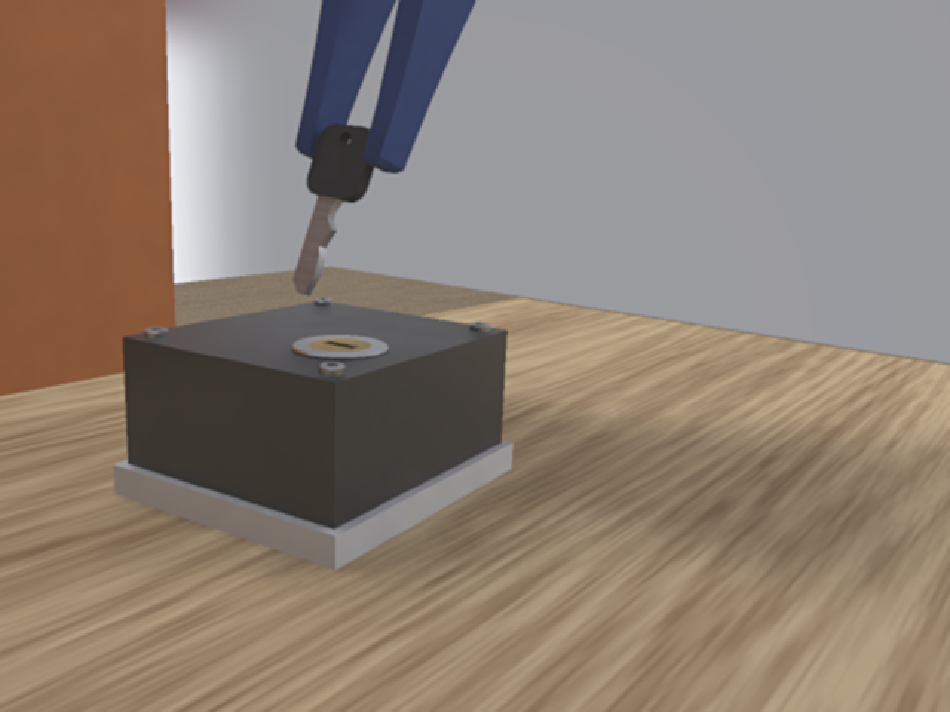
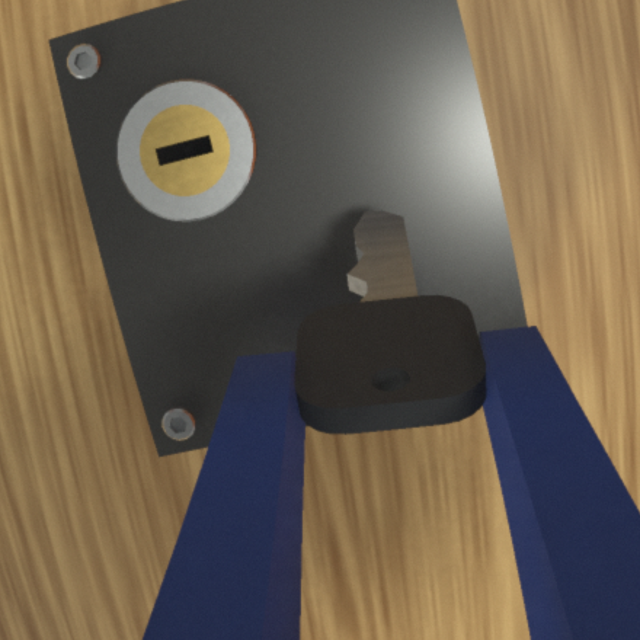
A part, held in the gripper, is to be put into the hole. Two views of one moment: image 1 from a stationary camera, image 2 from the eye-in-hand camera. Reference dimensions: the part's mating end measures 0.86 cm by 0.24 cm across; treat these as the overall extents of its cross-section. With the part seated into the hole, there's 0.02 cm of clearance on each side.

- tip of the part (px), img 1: (303, 294)
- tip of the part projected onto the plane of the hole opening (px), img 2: (371, 214)
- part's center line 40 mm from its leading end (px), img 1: (346, 150)
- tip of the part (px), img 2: (373, 218)
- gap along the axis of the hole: 7.0 mm
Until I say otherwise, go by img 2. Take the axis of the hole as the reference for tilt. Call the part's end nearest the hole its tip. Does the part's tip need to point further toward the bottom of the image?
Yes
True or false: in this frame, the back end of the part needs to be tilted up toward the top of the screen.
True
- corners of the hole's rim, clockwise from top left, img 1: (321, 343), (329, 341), (359, 346), (351, 348)
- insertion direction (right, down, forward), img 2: [0.01, -0.16, 0.99]
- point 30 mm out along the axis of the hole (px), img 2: (141, 152)
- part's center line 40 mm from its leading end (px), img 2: (390, 378)
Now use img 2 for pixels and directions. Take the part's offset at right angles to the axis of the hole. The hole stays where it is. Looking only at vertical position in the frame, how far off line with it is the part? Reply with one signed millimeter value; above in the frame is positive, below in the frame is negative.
-10.3 mm
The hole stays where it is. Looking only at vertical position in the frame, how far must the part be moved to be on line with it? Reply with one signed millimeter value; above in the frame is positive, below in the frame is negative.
+10.3 mm
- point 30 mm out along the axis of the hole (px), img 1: (341, 216)
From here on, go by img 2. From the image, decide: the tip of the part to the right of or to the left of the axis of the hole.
right
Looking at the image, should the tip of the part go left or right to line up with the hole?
left
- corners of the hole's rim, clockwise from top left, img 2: (155, 148), (209, 134), (213, 152), (159, 166)
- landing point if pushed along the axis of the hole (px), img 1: (303, 320)
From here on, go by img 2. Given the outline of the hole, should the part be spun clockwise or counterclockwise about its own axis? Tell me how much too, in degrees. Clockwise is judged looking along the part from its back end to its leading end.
counterclockwise, 6°
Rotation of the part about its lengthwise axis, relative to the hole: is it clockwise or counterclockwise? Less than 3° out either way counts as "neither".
clockwise
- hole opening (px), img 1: (340, 344)
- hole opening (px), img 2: (184, 150)
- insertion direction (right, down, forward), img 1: [-0.04, 0.97, 0.23]
